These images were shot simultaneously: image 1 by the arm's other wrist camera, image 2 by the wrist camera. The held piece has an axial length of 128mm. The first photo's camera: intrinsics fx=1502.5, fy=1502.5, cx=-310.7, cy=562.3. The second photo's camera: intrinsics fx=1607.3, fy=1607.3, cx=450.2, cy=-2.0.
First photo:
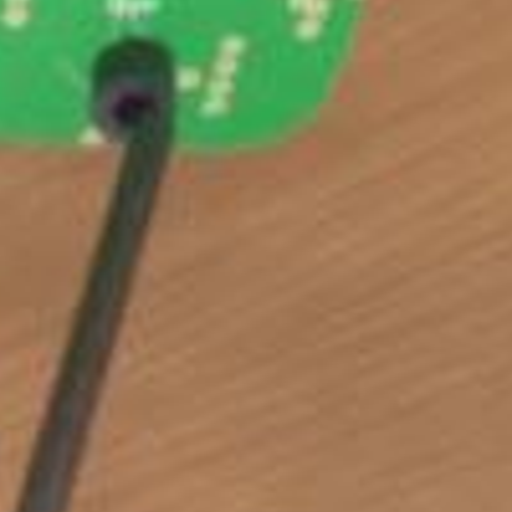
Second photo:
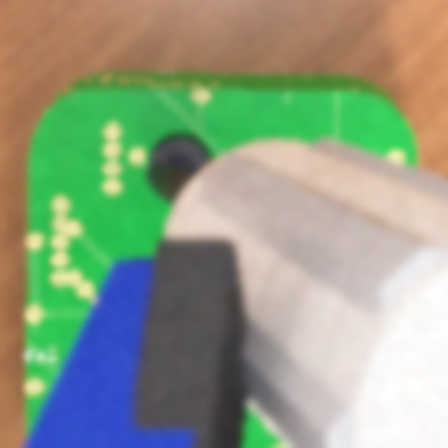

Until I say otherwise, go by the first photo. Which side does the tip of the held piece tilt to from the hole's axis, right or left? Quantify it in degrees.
right, 13°
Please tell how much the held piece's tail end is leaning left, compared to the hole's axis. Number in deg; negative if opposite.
13
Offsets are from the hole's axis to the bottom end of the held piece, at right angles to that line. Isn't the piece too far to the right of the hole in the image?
Yes
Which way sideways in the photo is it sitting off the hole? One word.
right
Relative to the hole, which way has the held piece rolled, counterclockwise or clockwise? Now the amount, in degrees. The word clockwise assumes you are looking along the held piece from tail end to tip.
Unclear from this view: somewhere between 21° clockwise and 11° counterclockwise. I'd look again from closer, or from another side.
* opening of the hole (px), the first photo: (133, 111)
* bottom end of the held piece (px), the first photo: (156, 122)
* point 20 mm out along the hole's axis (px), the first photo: (136, 254)
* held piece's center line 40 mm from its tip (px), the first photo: (60, 443)
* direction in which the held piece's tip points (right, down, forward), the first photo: [0.35, -0.84, 0.42]
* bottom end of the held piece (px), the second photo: (161, 177)
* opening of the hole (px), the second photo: (178, 171)
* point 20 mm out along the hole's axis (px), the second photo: (172, 203)
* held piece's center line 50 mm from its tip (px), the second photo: (246, 233)
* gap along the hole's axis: 2.0 mm
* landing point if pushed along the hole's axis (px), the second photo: (162, 174)
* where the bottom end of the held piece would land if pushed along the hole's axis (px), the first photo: (156, 108)
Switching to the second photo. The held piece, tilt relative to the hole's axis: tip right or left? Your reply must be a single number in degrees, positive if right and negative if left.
-12
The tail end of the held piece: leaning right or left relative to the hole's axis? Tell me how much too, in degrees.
right, 12°
